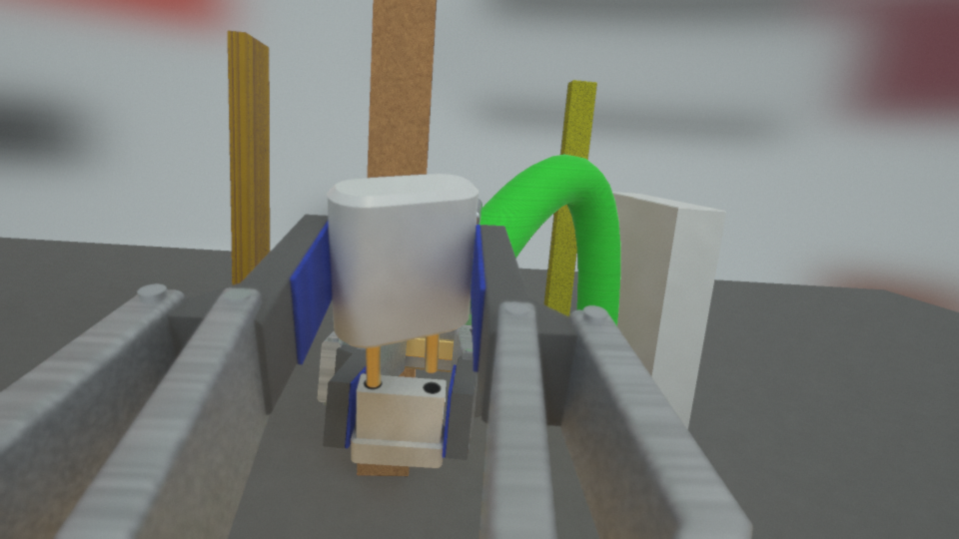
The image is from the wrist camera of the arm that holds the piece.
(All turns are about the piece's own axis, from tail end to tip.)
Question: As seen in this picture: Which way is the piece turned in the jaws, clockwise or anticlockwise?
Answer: Anticlockwise
